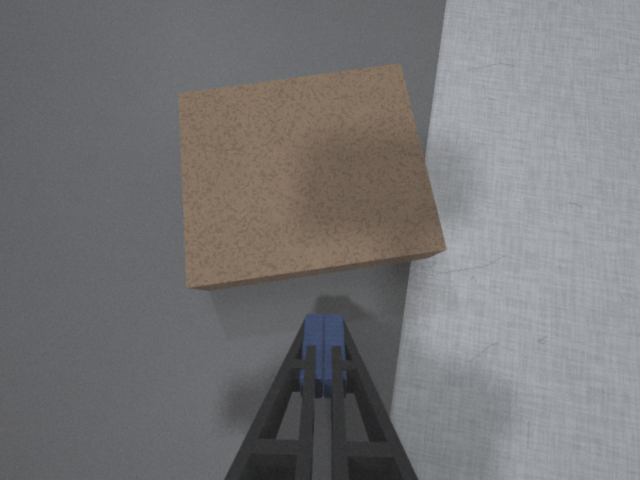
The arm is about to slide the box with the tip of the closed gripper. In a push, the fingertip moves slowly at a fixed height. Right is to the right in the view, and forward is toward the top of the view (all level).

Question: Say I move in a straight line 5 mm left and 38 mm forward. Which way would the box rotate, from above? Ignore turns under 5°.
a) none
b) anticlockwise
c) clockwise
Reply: a
